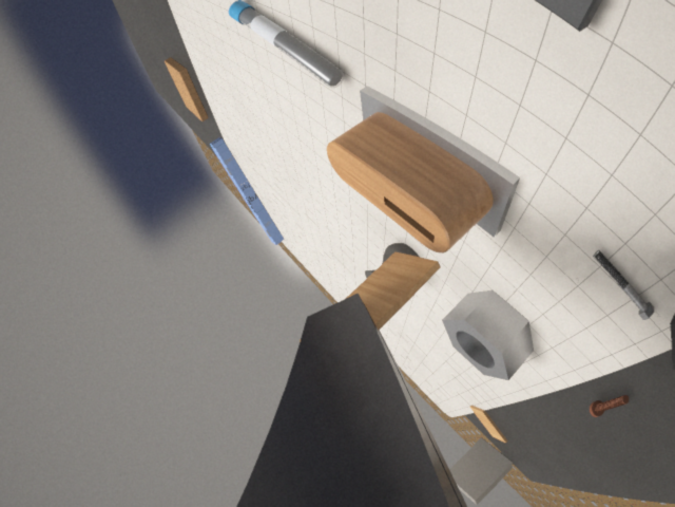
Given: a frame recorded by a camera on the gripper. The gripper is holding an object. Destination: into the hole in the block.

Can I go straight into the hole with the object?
No. Tilt the object's tail end 2 degrees up in the image and 3 degrees away from the camera, pivoting on its tip. Turn it 37 degrees clockwise, as seen from its tail end. Move the object 11.6 mm up in the image and 0.8 mm away from the camera. Then push it straight in.
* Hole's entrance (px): (408, 219)
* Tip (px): (417, 258)
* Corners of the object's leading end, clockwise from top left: (395, 251), (438, 260), (441, 266), (398, 257)
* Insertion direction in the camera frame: [0.75, -0.61, 0.25]
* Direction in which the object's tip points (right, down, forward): [0.72, -0.62, 0.31]
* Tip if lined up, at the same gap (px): (392, 232)
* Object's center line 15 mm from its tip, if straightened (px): (383, 288)
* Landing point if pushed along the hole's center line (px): (432, 245)
